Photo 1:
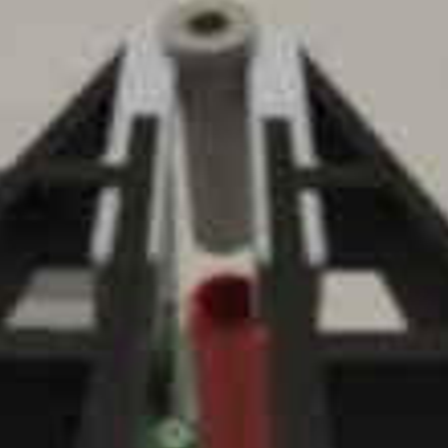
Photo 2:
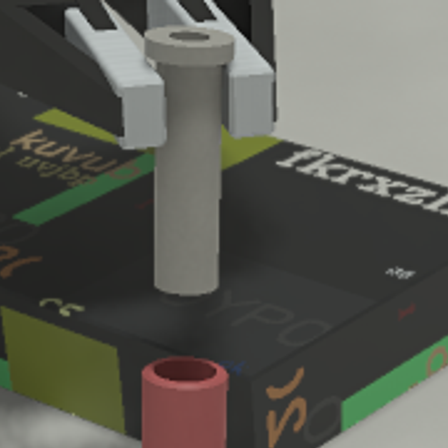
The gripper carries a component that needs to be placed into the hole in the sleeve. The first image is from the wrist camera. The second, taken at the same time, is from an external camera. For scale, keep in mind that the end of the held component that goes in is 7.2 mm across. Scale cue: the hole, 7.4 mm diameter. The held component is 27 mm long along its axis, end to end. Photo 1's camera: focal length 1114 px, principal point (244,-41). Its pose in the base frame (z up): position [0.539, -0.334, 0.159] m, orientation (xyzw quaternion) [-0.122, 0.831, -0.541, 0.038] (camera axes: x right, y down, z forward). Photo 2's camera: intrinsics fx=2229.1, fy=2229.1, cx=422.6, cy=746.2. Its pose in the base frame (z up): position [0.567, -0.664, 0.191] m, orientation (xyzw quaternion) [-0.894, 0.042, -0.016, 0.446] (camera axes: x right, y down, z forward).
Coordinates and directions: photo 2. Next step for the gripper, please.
It's lined up and straight, so push it straight in.
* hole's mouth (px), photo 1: (227,299)
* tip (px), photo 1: (223,232)
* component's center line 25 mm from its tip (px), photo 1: (209,43)
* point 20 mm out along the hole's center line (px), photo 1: (217,163)
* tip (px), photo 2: (185,284)
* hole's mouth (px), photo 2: (185,370)
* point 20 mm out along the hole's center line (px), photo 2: (187,199)
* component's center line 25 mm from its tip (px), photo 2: (189,58)
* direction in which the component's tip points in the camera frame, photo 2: [-0.07, 0.87, 0.50]
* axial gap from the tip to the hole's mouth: 10 mm
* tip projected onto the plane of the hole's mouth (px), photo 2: (184,370)
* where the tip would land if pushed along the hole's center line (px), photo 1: (228,299)
